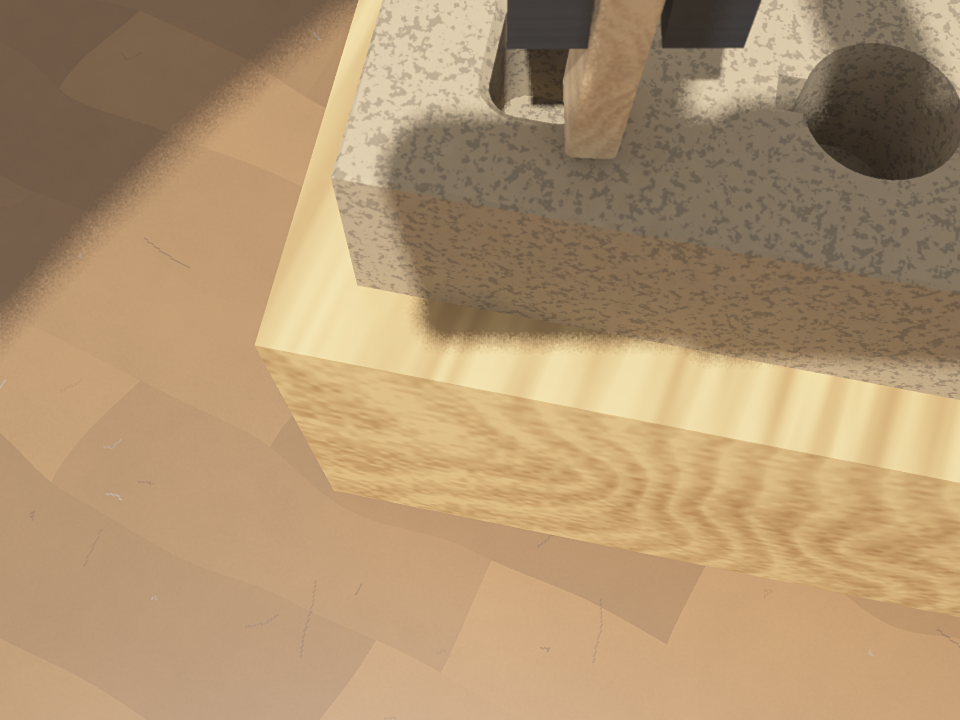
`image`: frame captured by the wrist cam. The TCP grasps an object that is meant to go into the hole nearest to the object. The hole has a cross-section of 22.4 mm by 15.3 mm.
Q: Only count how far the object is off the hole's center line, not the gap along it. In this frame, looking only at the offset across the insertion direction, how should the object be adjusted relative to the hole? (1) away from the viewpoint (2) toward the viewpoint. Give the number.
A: 1
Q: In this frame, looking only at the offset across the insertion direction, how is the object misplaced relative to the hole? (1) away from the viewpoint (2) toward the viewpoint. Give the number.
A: 2
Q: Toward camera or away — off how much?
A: 10.9 mm toward the camera.
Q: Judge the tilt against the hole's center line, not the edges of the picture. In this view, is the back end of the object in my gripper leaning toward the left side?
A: No
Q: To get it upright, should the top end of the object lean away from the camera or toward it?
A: toward
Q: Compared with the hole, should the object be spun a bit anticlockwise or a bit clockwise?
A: clockwise
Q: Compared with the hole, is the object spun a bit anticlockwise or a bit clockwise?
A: anticlockwise
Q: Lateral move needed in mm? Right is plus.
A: -7.5 mm
